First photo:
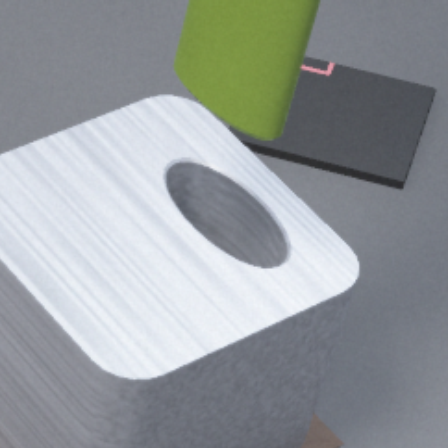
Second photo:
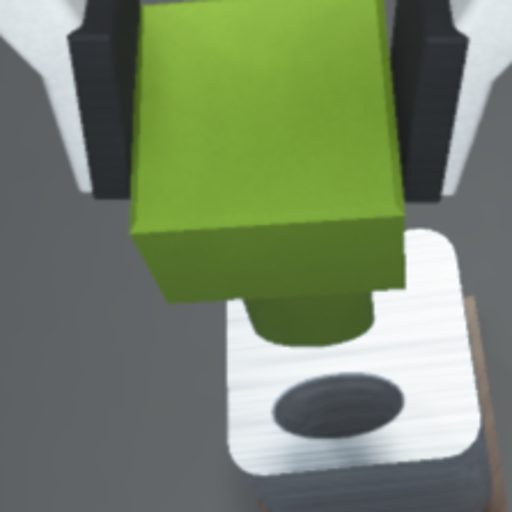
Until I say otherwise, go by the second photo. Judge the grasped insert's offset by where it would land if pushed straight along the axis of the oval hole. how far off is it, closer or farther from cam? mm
farther, 5.3 mm
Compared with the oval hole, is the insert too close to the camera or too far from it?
Too far
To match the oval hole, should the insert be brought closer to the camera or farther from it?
Closer
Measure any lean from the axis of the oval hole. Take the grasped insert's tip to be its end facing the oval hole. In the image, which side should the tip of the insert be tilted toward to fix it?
Right
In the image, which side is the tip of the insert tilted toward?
Left
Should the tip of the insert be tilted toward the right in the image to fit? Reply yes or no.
yes
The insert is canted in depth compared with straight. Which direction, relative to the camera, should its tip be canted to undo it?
Toward the camera
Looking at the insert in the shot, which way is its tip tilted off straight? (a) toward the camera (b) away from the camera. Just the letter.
b
